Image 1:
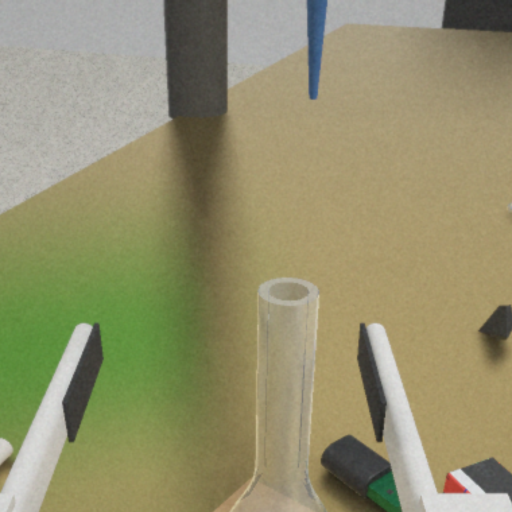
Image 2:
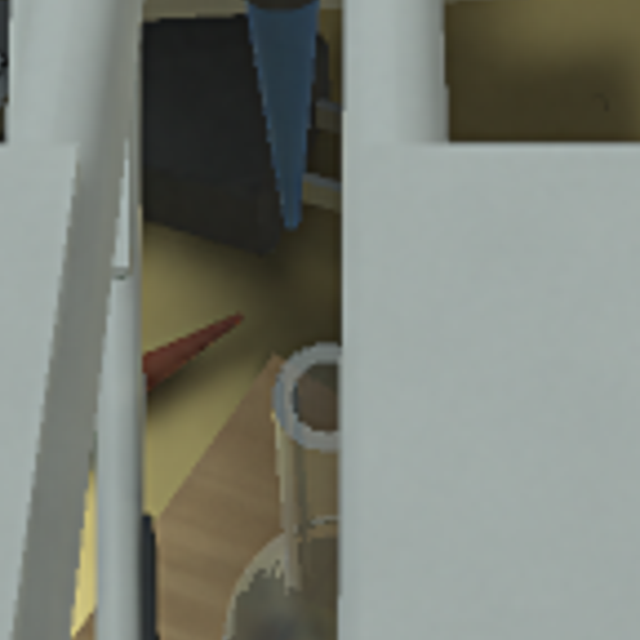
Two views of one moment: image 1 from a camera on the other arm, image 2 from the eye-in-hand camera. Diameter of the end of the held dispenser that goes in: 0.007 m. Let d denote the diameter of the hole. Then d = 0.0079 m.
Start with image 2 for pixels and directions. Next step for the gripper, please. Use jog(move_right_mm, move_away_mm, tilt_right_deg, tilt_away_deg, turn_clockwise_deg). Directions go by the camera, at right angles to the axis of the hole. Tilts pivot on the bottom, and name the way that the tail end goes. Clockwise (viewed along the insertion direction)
jog(2.8, -1.0, -1, 0, 0)
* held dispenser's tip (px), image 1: (313, 98)
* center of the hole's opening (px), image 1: (288, 291)
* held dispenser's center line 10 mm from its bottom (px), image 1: (315, 34)
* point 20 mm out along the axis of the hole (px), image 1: (292, 193)
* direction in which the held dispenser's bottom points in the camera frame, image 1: [0.00, 0.87, 0.50]
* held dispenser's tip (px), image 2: (291, 222)
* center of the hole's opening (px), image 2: (328, 396)
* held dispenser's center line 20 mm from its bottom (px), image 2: (287, 117)
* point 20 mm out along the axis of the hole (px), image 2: (324, 311)
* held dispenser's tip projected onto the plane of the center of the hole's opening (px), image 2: (302, 389)
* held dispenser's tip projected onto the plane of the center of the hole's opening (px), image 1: (303, 293)
